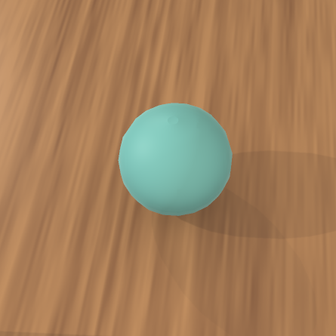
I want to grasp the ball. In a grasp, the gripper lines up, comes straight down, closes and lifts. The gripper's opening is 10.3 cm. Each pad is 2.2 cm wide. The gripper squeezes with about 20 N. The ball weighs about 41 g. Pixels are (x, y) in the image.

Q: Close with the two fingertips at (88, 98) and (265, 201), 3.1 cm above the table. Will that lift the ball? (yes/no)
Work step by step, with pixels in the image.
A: Way in: clear.
The fingers overlap it by 2.0 cm from their tips.
Width at the pads: 4.8 cm
Once gripped, the pads press on it about 10° from head-on.
Weight: about 41 g
Center of mass: (175, 159), 0.1 cm horizontally from the middle of where it's gripped
The pads can hold that.
Answer: yes
